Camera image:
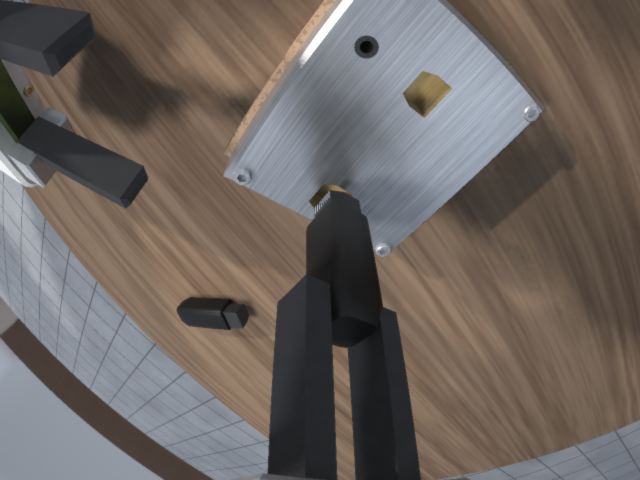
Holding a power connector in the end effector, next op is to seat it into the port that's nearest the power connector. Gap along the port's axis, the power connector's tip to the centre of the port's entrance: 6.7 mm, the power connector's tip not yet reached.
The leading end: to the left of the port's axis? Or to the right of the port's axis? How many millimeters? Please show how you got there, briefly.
Leading end at (335,205), port at (328,199)
Gap along the axis ≈ 6.7 mm
Pushed straight in, it lands at (334,193)
Its miss has a component of 5.6 px right
Scale that way ≈ 2.84 px/mm
Offset = 5.6 / 2.84 = 2.0 mm
Answer: right, 2.0 mm

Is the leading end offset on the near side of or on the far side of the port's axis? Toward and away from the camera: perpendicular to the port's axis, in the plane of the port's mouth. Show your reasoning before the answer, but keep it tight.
Leading end at (335,205), port at (328,199)
Gap along the axis ≈ 6.7 mm
Pushed straight in, it lands at (334,193)
Its miss has a component of 5.8 px to the near side
Scale that way ≈ 2.27 px/mm
Offset = 5.8 / 2.27 = 2.6 mm
Answer: near side

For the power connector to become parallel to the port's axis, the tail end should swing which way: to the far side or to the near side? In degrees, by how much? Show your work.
If it were straight, the power connector would be seen about 38° from end-on
It's seen about 39° from end-on
Its tail end leans 39 - 38 = 1° to the far side, so its leading end points to the near side
Answer: near side, 1°

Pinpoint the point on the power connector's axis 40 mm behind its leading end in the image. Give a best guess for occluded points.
(343,303)

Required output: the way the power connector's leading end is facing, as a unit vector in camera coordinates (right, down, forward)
[-0.03, -0.69, 0.72]

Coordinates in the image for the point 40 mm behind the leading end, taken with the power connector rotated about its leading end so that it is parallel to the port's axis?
(341,303)
